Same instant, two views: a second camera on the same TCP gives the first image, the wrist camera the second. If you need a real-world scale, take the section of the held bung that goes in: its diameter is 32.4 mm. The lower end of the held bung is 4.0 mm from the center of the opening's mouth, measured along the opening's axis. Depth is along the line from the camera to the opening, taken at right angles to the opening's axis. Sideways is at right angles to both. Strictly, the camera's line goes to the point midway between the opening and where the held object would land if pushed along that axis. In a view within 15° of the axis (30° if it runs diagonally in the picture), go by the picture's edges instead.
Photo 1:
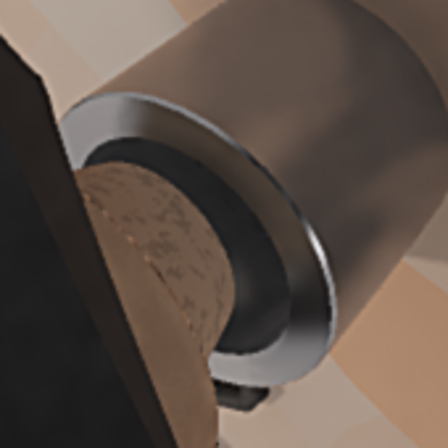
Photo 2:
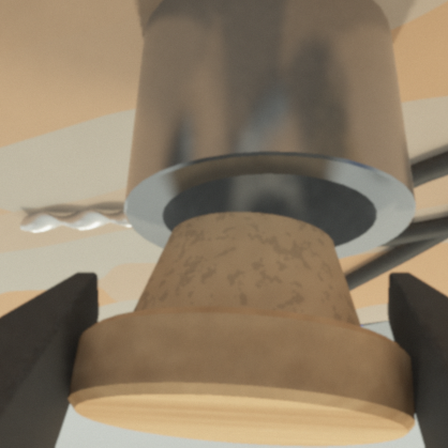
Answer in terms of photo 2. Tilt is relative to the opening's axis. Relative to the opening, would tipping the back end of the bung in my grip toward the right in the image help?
Yes

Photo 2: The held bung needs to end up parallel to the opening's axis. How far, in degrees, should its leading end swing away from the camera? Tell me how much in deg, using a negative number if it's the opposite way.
0
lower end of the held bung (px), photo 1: (151, 252)
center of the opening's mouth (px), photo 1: (177, 252)
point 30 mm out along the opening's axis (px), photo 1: (3, 403)
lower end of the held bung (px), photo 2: (252, 244)
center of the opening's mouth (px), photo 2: (269, 220)
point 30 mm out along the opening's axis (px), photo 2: (272, 437)
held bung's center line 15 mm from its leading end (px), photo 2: (245, 348)
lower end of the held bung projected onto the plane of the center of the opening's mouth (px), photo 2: (252, 219)
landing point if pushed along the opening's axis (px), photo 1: (171, 234)

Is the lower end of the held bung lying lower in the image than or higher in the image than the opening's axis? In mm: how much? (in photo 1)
2.1 mm higher

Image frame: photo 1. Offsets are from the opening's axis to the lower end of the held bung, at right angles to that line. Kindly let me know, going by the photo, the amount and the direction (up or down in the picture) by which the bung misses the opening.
Up, 2.1 mm
